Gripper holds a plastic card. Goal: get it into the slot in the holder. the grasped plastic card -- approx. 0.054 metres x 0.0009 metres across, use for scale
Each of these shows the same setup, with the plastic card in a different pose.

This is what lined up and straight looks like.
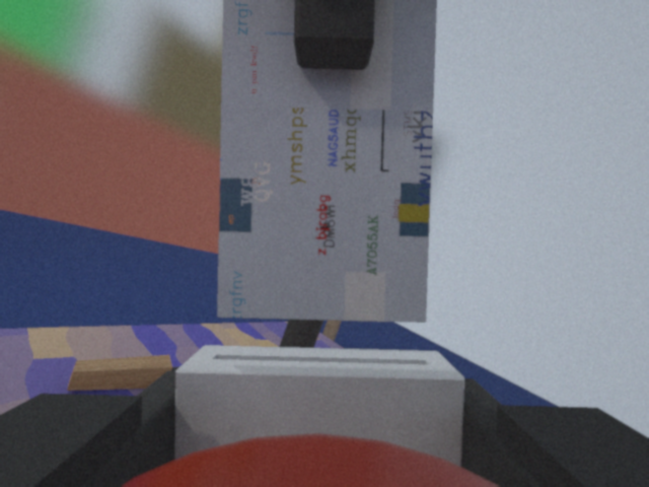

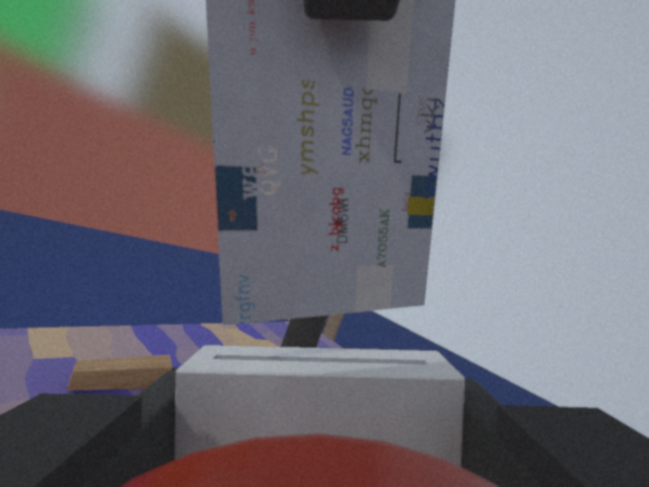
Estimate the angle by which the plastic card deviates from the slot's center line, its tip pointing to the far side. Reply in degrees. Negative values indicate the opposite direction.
9.7
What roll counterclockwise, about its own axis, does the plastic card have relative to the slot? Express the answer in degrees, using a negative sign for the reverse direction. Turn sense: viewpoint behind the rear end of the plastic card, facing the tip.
15.0
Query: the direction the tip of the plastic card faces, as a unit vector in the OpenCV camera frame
[-0.02, 0.98, 0.19]

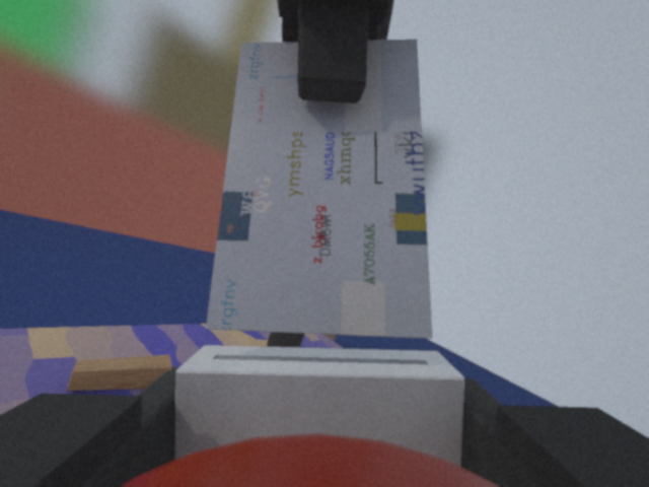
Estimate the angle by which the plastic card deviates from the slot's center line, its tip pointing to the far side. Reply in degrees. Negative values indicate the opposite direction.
-13.3
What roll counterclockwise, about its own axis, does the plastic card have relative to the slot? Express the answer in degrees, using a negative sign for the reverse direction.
-3.2
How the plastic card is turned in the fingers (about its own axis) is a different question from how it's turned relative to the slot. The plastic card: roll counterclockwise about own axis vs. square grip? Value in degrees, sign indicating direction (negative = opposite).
-7.1
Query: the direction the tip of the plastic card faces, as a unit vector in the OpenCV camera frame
[-0.03, 0.98, -0.21]
